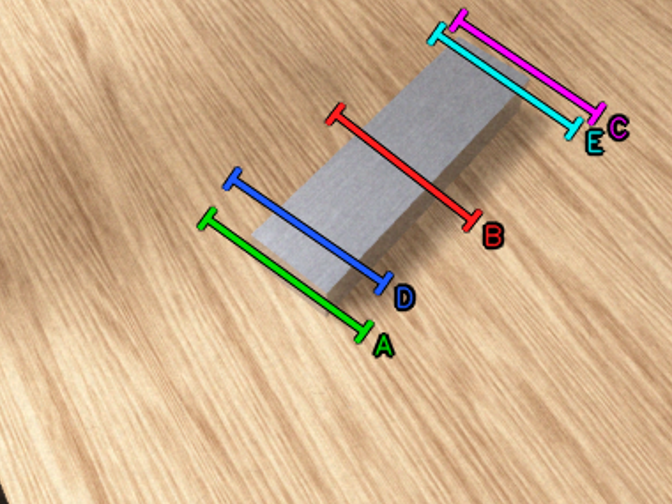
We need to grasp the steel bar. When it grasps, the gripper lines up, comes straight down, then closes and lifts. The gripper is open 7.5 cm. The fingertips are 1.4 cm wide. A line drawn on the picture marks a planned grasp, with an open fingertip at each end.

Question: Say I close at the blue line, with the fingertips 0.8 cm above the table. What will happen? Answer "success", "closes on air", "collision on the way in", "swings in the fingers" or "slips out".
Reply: swings in the fingers
